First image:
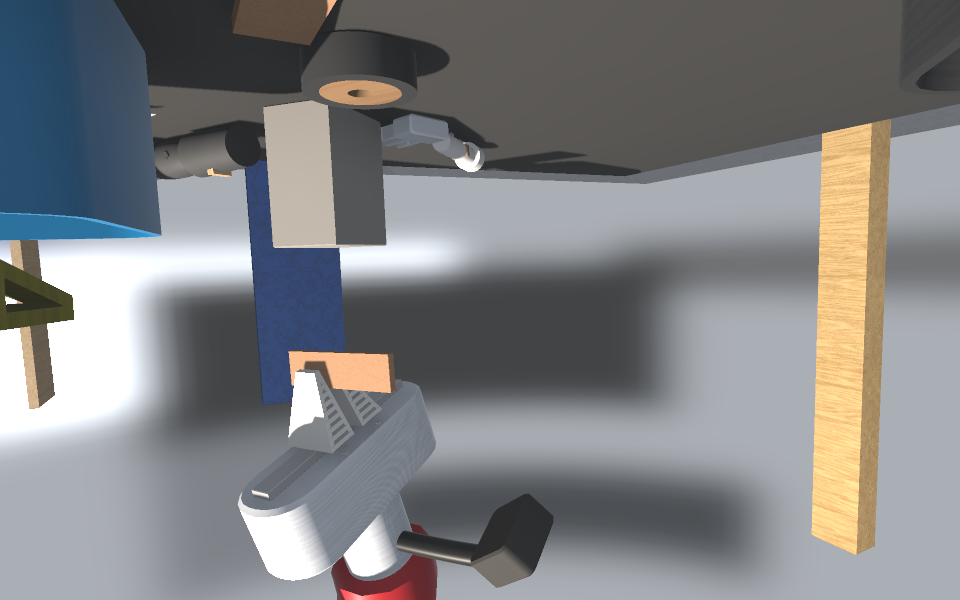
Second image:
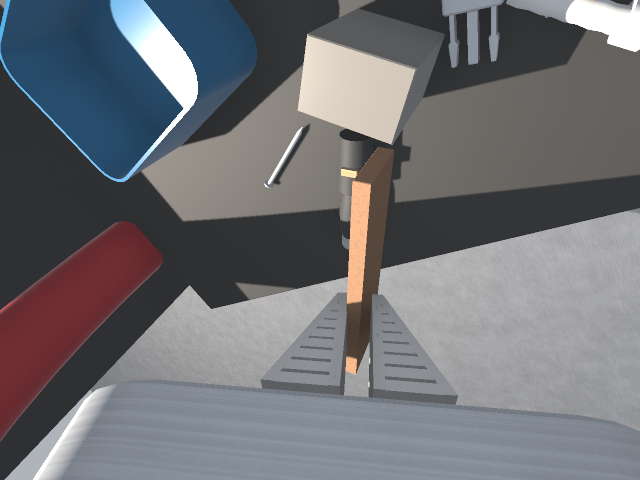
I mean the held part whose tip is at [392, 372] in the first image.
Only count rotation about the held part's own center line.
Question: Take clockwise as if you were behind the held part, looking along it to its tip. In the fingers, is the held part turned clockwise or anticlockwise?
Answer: anticlockwise

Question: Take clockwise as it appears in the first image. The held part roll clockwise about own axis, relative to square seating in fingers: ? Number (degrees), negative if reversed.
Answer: 17.2

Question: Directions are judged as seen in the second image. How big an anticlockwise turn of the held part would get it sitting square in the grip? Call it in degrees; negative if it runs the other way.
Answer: 17.2

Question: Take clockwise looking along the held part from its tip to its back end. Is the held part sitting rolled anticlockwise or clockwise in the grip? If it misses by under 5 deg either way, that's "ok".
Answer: clockwise
